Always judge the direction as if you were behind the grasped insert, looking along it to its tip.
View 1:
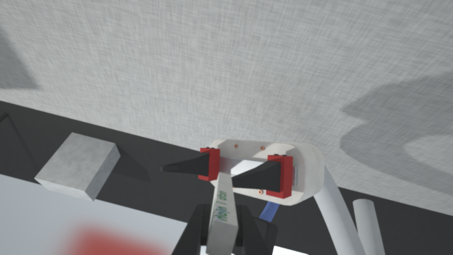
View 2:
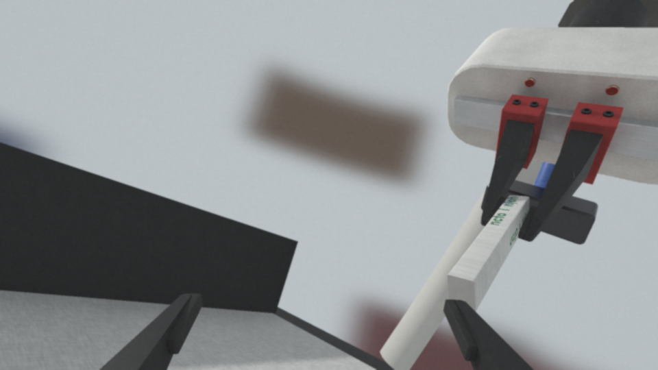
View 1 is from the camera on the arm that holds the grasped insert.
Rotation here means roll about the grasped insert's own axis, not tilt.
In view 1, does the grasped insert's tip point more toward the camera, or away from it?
Away

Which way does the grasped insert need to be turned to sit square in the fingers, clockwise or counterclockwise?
Counterclockwise
